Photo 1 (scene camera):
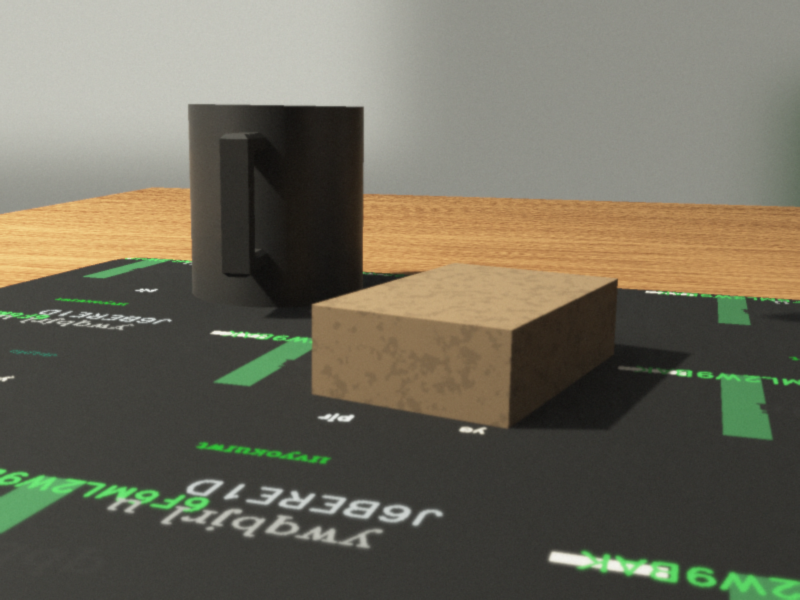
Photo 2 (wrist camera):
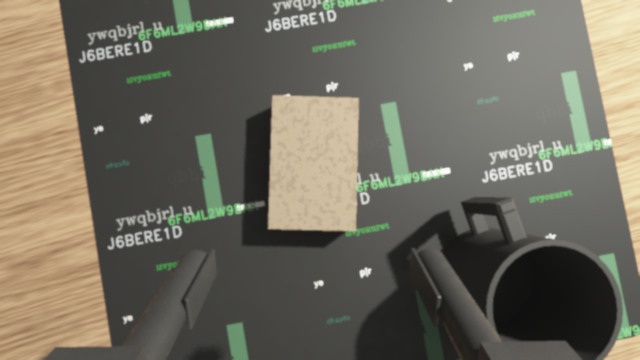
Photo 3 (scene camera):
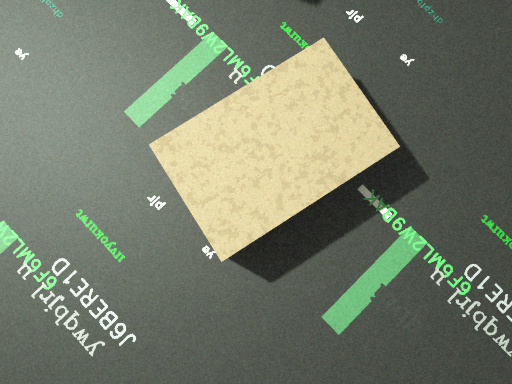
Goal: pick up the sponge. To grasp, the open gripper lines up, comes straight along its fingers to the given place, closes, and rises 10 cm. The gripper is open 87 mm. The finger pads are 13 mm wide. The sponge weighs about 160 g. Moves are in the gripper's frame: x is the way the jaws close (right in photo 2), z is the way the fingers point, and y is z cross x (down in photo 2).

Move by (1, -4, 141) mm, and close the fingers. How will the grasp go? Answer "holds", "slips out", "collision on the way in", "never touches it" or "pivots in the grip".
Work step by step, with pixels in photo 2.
Open fingertips: (260, 168) and (368, 168)
Their height above the table: 15 mm
Way in: clear.
The fingers overlap it by 17 mm from their tips.
Width at the pads: 67 mm
Once gripped, the pads press on it head-on.
Weight: about 160 g
Center of mass: (313, 164)
The pads can hold that.
Answer: holds

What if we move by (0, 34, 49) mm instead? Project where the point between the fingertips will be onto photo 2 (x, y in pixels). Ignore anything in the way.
(313, 268)

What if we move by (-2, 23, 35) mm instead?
(308, 266)
